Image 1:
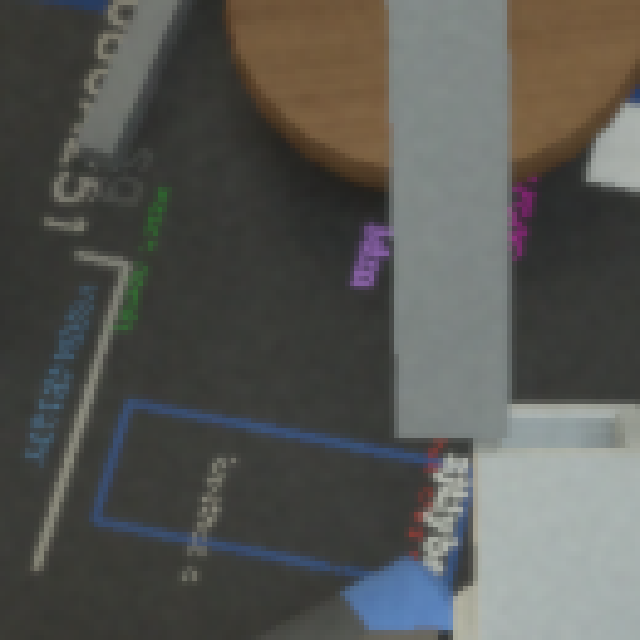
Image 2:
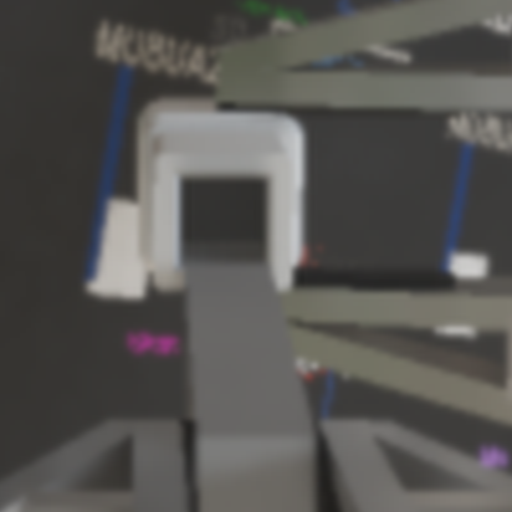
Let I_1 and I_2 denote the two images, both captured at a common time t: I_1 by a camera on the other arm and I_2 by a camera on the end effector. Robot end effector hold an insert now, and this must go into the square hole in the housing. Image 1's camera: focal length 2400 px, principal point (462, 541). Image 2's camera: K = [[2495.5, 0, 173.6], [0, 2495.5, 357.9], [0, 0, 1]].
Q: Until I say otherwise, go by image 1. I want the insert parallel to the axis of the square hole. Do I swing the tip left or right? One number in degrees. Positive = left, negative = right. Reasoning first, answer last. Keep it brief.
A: Tip at (453, 421)
20 mm back along its center line: (449, 122)
If it were straight, that would be at (449, 122)
The difference has a component of 0.0 px right
At about 15.59 px/mm, that's 0.0 / 15.59 = 0.0 mm
Its back end leans asin(0.0 / 20) = 0° that way
Answer: 0

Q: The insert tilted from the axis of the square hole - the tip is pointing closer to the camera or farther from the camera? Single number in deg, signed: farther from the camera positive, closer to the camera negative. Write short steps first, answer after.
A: Tip at (453, 421)
20 mm back along its center line: (449, 122)
If it were straight, that would be at (449, 122)
The difference has a component of 0.0 px closer to the camera
At about 2.76 px/mm, that's 0.0 / 2.76 = 0.0 mm
Its back end leans asin(0.0 / 20) = 0° that way
Answer: 0
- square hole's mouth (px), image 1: (559, 429)
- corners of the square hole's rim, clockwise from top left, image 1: (502, 413), (613, 412), (620, 445), (503, 446)
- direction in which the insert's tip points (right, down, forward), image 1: [0.01, 0.94, 0.34]
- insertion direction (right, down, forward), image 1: [0.01, 0.94, 0.34]
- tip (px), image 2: (227, 306)
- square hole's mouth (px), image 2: (223, 222)
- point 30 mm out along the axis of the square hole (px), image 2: (236, 294)
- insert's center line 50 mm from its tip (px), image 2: (251, 464)
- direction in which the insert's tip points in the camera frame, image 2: [-0.01, -0.23, 0.97]
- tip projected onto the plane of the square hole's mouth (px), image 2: (226, 304)
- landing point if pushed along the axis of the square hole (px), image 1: (453, 431)

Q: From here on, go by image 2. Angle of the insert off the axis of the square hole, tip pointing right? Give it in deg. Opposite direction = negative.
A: 0
